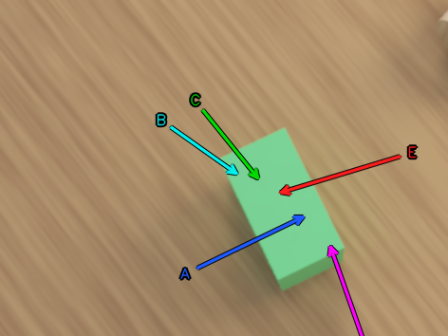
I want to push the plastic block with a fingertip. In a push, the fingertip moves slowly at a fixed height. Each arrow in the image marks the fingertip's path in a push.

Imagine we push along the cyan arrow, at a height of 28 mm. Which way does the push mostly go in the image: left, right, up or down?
right

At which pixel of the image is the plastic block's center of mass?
[283, 212]

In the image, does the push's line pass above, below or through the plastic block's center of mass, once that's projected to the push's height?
Through it

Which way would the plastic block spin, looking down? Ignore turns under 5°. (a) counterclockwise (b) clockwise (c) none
c
